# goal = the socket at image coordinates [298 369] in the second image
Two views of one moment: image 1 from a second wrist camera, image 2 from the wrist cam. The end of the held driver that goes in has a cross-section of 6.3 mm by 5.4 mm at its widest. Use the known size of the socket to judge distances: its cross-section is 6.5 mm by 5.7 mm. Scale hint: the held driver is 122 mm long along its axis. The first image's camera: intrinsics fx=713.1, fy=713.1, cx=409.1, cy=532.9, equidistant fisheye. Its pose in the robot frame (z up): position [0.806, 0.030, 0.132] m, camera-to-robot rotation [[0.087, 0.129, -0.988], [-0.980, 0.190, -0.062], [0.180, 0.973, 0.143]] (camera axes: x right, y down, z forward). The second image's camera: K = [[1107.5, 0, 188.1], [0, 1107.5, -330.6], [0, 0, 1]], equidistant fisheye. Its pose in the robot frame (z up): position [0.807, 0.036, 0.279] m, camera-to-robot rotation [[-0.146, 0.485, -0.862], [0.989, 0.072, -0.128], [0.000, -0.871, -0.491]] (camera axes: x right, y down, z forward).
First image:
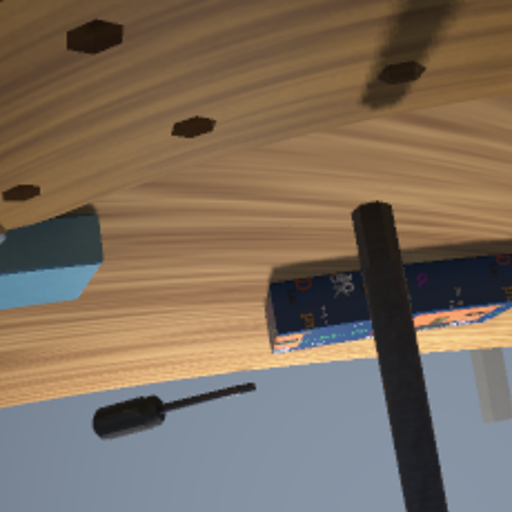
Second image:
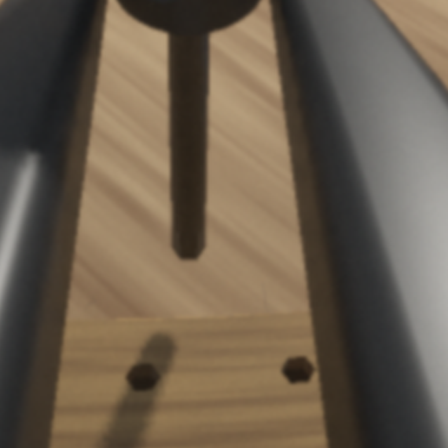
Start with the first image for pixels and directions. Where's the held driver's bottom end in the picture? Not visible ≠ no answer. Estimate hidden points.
(370, 206)
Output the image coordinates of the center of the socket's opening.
(193, 127)
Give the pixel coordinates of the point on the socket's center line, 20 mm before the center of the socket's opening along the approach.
(213, 266)
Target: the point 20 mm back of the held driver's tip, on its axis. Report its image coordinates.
(394, 331)
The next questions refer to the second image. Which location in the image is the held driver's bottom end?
(188, 248)
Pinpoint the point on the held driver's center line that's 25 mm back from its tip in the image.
(188, 174)
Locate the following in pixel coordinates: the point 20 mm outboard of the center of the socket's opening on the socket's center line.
(307, 322)
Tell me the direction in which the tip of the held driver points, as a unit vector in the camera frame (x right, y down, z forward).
[0.00, 0.87, 0.49]
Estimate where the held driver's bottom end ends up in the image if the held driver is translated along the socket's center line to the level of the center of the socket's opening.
(188, 274)
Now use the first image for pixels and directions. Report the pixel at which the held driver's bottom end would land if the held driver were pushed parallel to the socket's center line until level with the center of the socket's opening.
(359, 148)
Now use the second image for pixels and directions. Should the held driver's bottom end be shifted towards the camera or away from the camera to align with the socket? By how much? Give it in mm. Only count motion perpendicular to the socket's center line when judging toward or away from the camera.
19.1 mm towards
